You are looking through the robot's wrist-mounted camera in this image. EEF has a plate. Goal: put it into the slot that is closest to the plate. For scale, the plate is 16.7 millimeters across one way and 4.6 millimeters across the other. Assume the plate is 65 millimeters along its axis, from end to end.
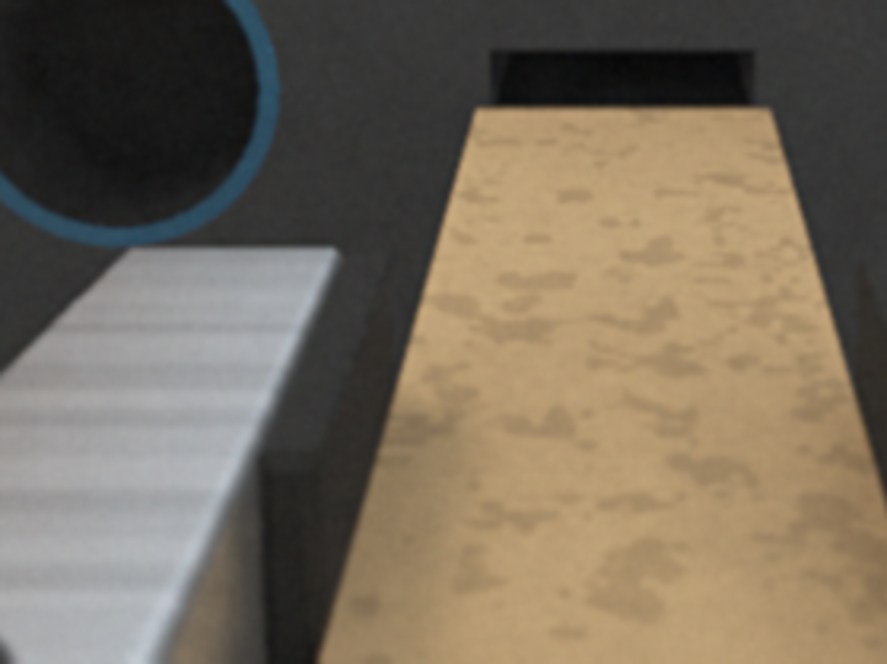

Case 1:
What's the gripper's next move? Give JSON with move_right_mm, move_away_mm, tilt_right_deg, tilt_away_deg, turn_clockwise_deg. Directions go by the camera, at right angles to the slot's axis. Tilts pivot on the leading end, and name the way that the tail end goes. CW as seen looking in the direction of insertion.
{"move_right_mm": -0.1, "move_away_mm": -0.1, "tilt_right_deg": 0, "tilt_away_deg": 0, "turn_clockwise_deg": 0}
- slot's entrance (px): (622, 87)
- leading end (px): (623, 146)
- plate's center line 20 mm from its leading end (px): (623, 277)
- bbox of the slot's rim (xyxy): [488, 49, 755, 124]
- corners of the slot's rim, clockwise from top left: (488, 49), (755, 49), (754, 124), (489, 124)
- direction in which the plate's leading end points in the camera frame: [0.00, -0.16, 0.99]
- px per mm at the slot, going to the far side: 15.0
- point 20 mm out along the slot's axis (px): (621, 188)
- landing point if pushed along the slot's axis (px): (623, 88)
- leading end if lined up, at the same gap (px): (621, 145)
